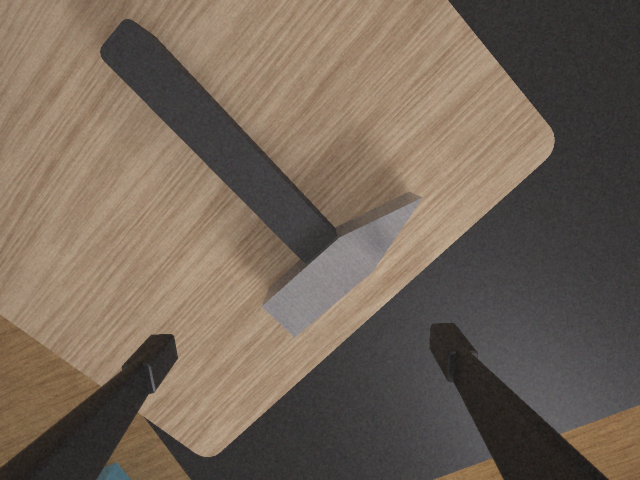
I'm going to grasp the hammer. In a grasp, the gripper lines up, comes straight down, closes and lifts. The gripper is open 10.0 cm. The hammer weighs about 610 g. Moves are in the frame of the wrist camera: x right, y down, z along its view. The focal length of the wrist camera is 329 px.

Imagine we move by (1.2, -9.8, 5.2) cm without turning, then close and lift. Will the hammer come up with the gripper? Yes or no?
No
